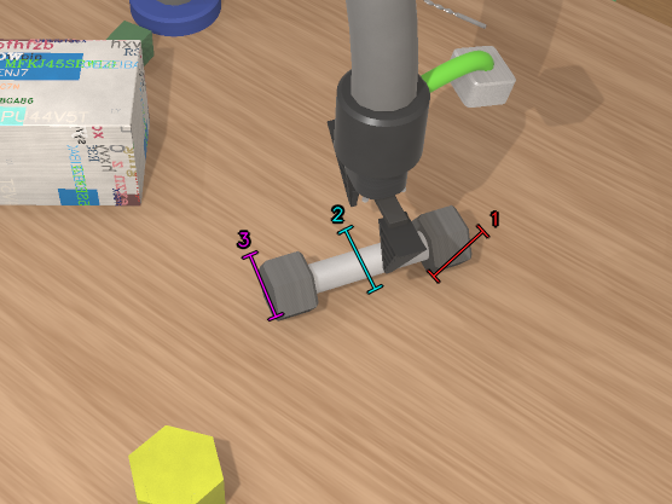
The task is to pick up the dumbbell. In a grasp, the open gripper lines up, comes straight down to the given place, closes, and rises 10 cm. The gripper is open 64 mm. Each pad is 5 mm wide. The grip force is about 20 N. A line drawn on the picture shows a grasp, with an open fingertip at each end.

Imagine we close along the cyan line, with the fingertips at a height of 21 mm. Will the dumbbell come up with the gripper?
Yes
